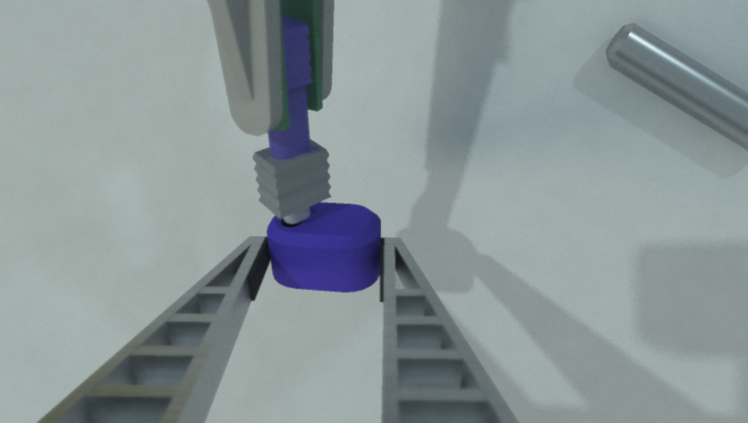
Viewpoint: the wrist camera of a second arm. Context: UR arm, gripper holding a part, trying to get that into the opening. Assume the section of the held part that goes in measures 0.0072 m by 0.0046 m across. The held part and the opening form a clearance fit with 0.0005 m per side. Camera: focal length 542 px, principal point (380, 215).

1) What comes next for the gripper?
Swing the part's tail end 5 deg away from the viewer, pivoting on its tip. Turn it 43 deg anticlockwise, as seen from its tail end. Shift the part 1.1 mm to the left and 1.2 mm away from the viewer. Then push it straight in.

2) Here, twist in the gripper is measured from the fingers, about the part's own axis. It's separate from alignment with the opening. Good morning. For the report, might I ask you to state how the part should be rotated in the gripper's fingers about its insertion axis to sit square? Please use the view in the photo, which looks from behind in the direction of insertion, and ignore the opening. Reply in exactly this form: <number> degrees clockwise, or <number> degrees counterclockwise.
24 degrees counterclockwise

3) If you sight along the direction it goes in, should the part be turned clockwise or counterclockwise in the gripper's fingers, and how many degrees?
Counterclockwise, 24 degrees

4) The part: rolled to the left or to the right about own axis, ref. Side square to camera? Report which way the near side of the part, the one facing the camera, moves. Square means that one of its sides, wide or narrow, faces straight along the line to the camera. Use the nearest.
Right
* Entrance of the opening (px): (293, 218)
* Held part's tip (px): (297, 216)
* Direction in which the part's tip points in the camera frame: [-0.01, 0.81, 0.58]
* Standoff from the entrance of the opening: 1.3 mm
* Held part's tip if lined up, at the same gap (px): (292, 214)
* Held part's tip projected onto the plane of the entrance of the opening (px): (297, 220)
